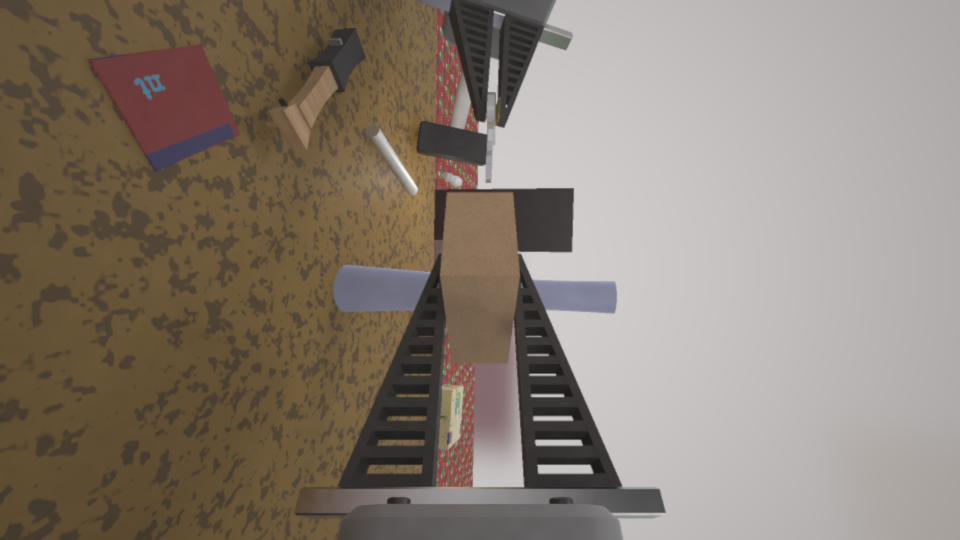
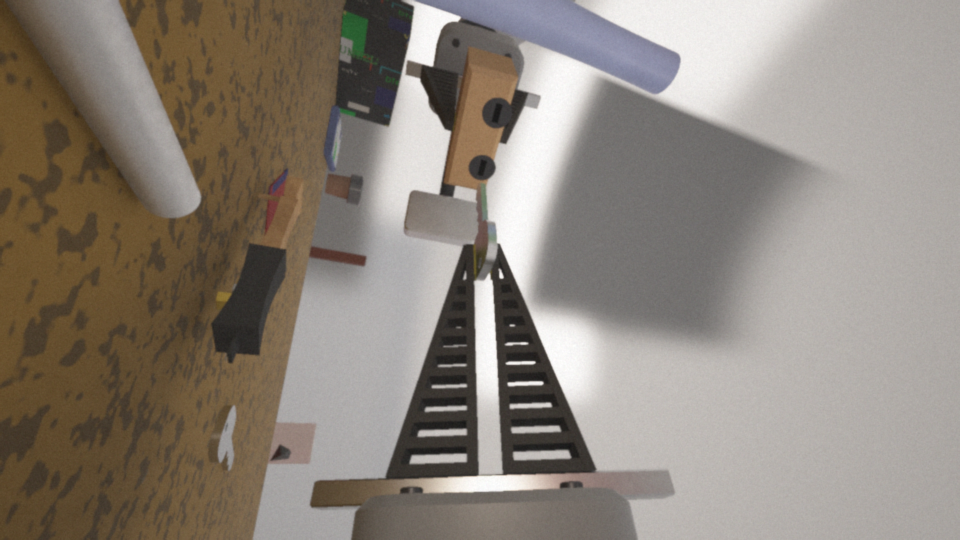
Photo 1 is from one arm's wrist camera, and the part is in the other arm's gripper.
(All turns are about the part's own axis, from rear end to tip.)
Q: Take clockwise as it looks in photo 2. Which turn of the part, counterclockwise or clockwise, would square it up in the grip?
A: counterclockwise
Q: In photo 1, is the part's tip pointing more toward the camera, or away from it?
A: toward
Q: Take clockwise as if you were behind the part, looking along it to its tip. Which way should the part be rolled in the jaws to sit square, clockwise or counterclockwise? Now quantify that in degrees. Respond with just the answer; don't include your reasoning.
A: counterclockwise, 19.0°
